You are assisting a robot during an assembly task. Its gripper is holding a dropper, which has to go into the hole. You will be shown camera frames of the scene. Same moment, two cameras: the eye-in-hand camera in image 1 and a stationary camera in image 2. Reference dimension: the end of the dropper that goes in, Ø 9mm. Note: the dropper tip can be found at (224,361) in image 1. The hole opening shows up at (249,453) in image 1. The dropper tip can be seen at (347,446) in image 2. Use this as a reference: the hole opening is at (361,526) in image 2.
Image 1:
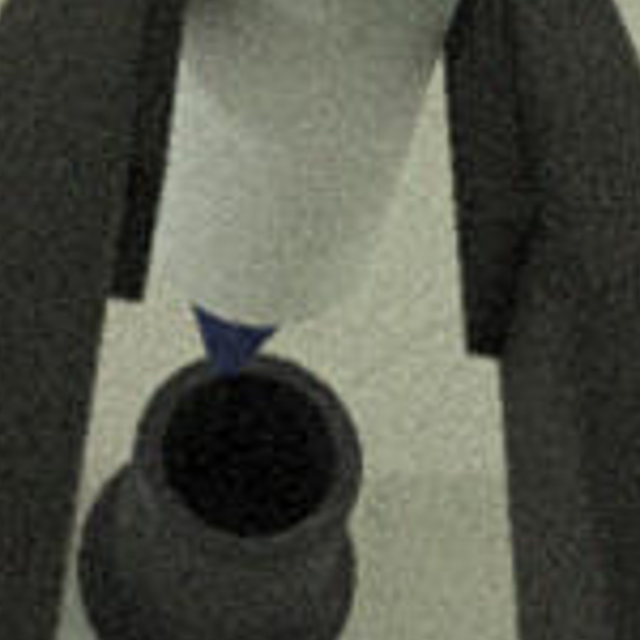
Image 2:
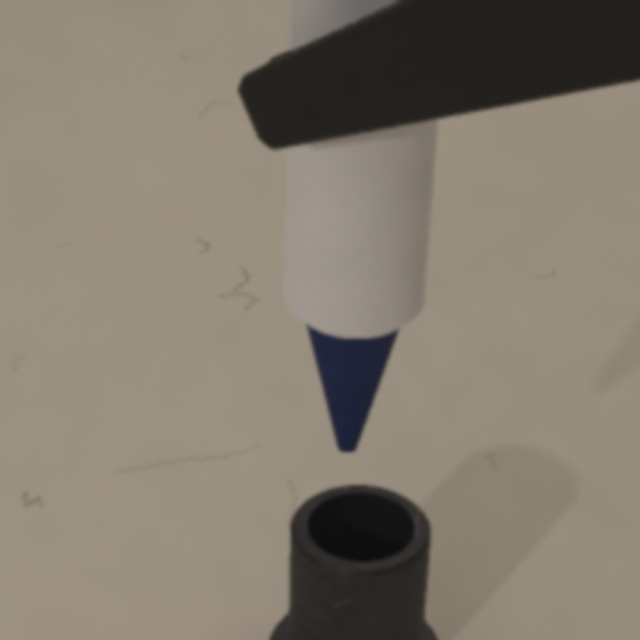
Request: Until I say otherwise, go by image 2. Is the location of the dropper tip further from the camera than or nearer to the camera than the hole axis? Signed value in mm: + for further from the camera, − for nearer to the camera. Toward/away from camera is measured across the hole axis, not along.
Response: -2.2
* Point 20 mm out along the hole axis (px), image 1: (294,293)
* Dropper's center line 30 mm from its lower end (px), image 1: (297,78)
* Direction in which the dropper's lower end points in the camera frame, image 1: [-0.14, 0.60, 0.79]
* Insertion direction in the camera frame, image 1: [-0.14, 0.61, 0.78]
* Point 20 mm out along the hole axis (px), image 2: (369,352)
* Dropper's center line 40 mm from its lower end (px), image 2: (366,35)
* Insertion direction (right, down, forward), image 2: [-0.05, 0.72, 0.70]
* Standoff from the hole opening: 11.1 mm
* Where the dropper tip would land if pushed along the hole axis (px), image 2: (343,540)
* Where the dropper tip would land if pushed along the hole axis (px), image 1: (202,446)
